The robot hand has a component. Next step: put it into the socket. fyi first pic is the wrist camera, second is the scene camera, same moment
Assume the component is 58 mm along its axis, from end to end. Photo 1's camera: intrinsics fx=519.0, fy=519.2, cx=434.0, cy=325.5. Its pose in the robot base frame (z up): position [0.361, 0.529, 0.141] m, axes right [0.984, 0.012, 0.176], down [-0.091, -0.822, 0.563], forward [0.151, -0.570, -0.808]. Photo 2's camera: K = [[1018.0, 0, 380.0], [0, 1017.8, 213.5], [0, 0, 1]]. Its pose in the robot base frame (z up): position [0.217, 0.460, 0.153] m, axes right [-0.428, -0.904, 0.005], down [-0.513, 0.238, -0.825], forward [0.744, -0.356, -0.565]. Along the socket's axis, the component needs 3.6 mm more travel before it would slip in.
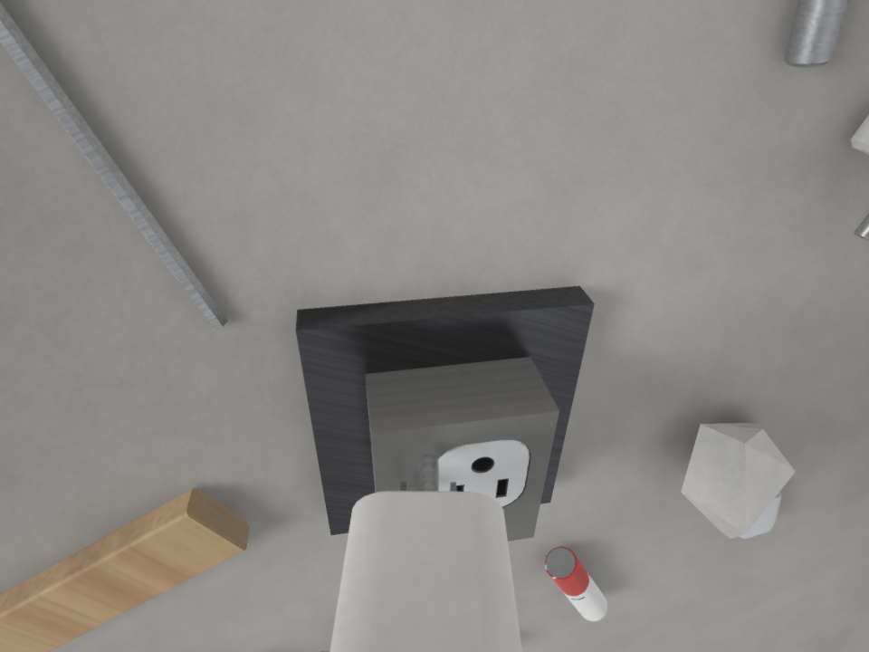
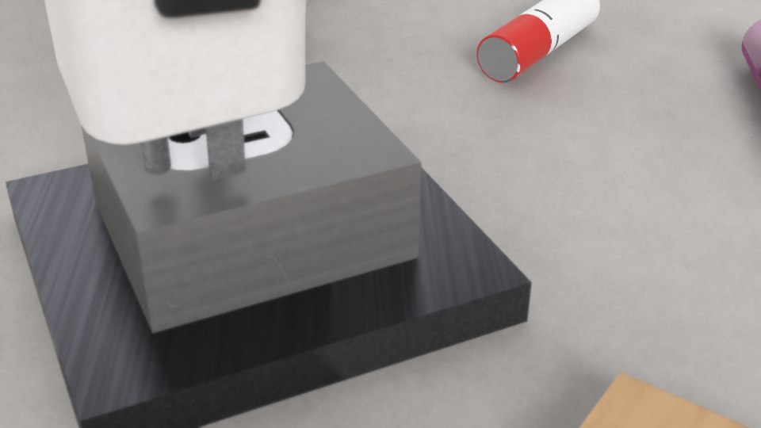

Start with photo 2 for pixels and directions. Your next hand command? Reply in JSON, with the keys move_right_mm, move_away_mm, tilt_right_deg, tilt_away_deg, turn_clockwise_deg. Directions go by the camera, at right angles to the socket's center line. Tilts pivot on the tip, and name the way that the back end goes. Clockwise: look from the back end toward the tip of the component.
{"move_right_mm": 5.1, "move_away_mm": 17.1, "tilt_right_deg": -1, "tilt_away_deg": 10, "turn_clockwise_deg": 0}

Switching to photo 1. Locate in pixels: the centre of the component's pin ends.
(428, 475)

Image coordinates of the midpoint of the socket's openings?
(481, 479)

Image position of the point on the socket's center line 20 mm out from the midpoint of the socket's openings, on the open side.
(501, 545)

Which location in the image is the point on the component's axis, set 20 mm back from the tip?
(427, 546)

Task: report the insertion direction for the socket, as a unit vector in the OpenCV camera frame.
[-0.18, -0.56, 0.81]

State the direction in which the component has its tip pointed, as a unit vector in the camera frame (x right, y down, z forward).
[0.00, -0.55, 0.84]

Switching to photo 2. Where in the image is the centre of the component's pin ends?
(189, 160)

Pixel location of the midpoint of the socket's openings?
(213, 128)

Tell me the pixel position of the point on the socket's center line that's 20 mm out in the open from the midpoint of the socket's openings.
(204, 35)

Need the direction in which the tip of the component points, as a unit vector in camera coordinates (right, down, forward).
[-0.05, 0.71, 0.70]

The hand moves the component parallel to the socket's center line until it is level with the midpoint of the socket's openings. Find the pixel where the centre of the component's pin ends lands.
(191, 176)

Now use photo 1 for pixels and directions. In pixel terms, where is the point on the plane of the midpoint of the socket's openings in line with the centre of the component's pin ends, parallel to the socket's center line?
(426, 464)

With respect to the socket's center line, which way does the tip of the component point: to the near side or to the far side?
far side
